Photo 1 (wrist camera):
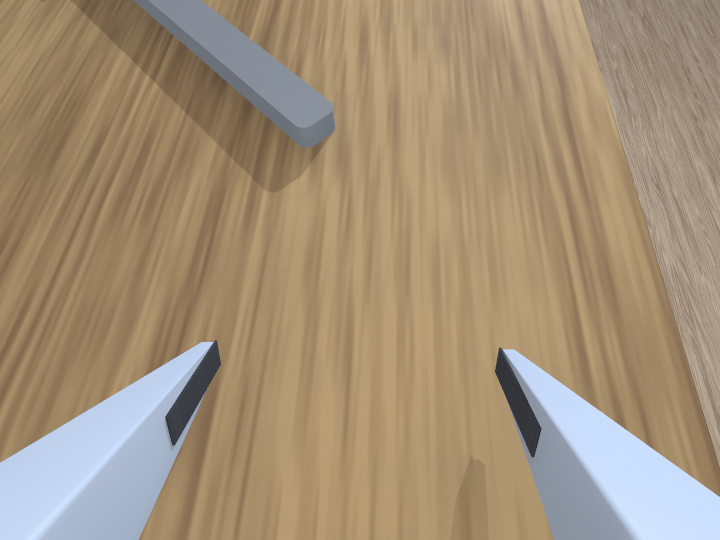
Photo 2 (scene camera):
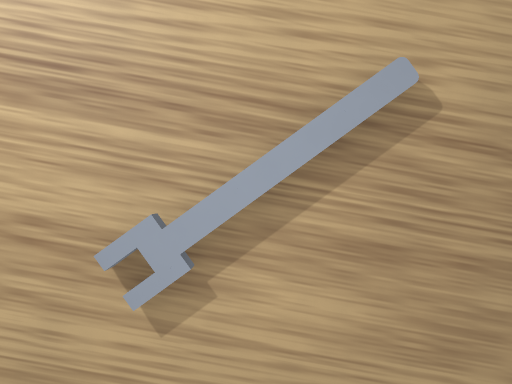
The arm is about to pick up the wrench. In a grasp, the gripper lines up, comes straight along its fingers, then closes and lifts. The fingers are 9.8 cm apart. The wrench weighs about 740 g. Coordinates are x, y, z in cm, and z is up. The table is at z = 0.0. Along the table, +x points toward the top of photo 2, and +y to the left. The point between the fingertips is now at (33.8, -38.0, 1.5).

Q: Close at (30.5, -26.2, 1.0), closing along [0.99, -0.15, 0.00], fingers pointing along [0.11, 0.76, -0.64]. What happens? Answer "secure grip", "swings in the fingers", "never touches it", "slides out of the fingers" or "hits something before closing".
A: slides out of the fingers
